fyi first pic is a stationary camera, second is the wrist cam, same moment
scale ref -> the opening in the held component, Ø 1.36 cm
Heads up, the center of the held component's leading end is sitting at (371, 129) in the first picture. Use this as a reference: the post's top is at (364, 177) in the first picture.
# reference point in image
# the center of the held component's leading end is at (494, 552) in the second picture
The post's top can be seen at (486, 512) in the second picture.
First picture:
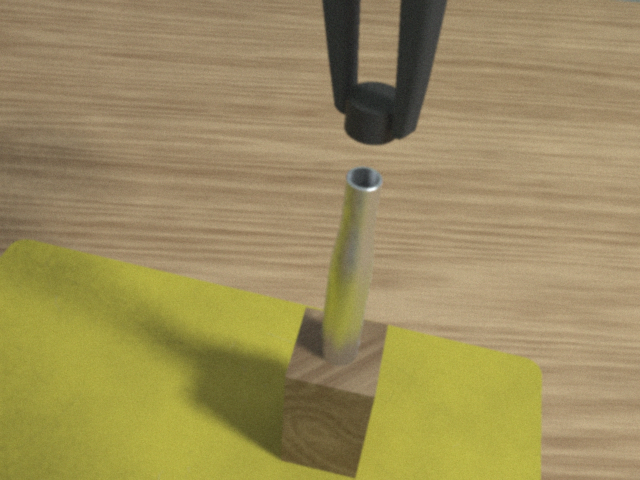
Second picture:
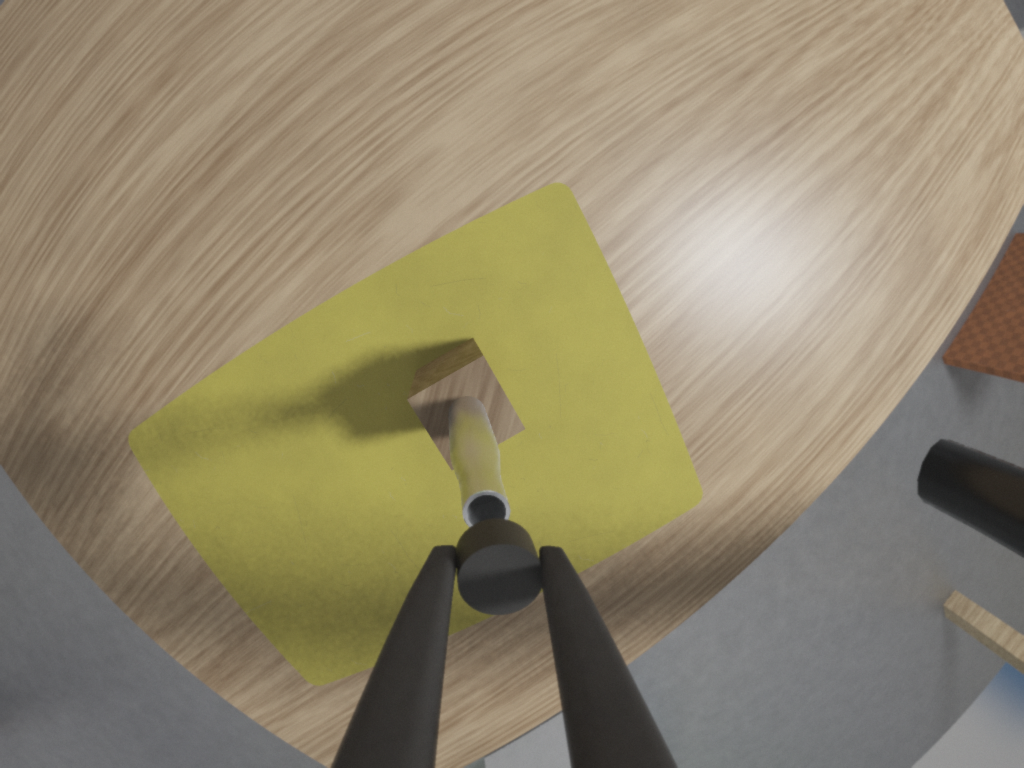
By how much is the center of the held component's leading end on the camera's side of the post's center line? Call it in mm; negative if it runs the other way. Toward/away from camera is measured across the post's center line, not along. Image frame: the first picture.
0.2

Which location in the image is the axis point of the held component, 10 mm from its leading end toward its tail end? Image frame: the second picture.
(500, 578)

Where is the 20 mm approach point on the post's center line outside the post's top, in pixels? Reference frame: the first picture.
(371, 126)

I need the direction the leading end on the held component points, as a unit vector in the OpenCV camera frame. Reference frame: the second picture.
[-0.14, -0.19, 0.97]

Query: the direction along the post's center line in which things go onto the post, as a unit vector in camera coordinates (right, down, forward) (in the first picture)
[-0.07, 0.69, 0.72]

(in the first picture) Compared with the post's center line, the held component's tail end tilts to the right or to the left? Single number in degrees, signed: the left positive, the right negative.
0

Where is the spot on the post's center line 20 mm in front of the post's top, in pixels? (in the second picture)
(495, 553)

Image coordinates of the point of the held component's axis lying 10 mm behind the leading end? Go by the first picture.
(375, 100)

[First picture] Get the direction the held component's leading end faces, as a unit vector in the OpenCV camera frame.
[-0.07, 0.69, 0.72]

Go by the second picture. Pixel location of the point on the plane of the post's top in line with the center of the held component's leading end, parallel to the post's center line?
(486, 513)

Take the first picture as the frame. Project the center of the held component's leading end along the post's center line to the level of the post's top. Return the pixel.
(363, 178)
